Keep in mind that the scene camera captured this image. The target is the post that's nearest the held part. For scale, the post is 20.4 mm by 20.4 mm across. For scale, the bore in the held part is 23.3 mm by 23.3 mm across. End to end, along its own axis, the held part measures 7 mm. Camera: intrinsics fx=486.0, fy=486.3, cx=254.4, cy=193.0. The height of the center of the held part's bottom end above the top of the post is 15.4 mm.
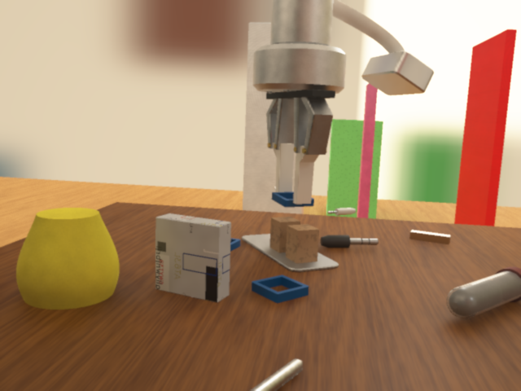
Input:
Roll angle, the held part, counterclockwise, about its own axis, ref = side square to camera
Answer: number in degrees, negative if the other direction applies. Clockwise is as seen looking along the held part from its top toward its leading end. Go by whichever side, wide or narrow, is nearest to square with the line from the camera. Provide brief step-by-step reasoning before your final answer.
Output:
Across its leading end, its midline runs from [277, 203] to [306, 202]
Square to the camera, that would run from [276, 201] to [308, 204]
So it's rolled about 28° counterclockwise
Answer: 28
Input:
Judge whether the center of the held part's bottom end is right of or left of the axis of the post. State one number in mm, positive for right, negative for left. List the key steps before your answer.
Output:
Leading end at [292, 202], post at [285, 219]
Gap along the axis ≈ 15.4 mm
Pushed straight on, it lands at [291, 219]
Its miss has a component of 6.0 px right
Scale that way ≈ 1.08 px/mm
Offset = 6.0 / 1.08 = 5.6 mm
Answer: 5.6
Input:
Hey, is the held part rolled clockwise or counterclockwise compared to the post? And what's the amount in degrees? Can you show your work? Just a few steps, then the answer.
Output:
Across its leading end, its midline runs from [277, 203] to [306, 202]
Matched to the post, that would run from [277, 203] to [306, 202]
So it's rolled about 0°
Answer: 0°
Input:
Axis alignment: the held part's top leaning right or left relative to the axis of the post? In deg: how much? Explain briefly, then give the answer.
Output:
Leading end at [292, 202]
10 mm back along its center line: [293, 192]
If it were straight, that would be at [292, 192]
The difference has a component of 0.4 px right
At about 1.09 px/mm, that's 0.4 / 1.09 = 0.4 mm
Its top leans asin(0.4 / 10) = 2° that way, so its leading end points left
Answer: right, 2°
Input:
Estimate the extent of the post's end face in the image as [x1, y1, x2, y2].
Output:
[270, 216, 300, 222]
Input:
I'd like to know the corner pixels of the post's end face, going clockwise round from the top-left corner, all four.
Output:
[270, 217], [290, 216], [300, 221], [280, 222]
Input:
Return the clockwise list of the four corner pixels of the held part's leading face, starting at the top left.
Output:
[271, 199], [299, 198], [314, 206], [285, 207]
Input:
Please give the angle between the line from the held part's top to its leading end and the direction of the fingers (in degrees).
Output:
5°
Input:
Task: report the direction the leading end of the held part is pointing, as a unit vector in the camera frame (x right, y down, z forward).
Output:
[-0.07, 0.97, 0.23]
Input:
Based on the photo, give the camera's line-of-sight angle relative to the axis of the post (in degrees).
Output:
78°
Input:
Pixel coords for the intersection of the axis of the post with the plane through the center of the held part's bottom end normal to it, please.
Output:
[286, 202]
